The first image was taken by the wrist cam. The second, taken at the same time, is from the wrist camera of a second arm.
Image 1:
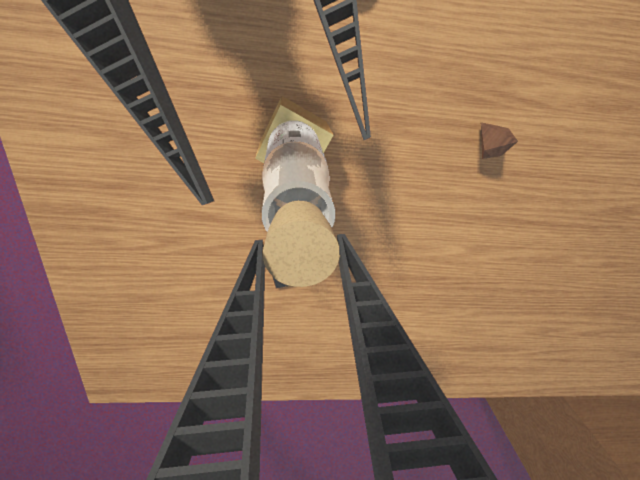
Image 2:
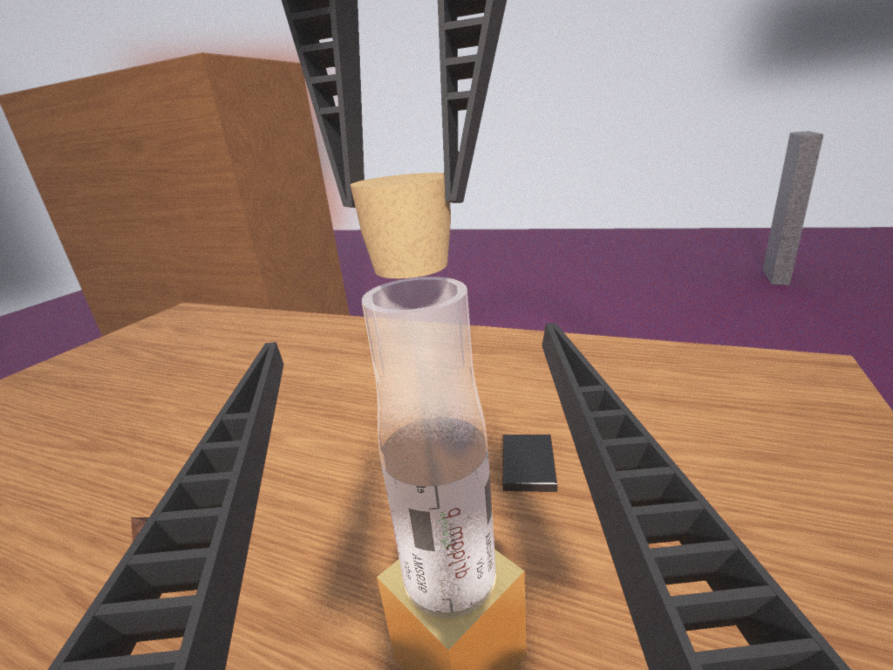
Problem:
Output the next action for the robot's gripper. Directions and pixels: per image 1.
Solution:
It's lined up and straight, so slide it straight in.
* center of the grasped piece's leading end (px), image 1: (299, 224)
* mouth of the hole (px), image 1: (298, 216)
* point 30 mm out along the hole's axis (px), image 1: (300, 246)
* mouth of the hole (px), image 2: (414, 293)
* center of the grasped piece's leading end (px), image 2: (411, 266)
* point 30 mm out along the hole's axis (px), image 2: (403, 203)
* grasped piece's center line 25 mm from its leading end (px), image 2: (401, 188)
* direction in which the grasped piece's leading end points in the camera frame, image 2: [0.09, 0.90, 0.42]
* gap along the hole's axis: 0.0092 m
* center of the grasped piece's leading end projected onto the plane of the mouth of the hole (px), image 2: (414, 293)
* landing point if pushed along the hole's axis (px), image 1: (298, 216)
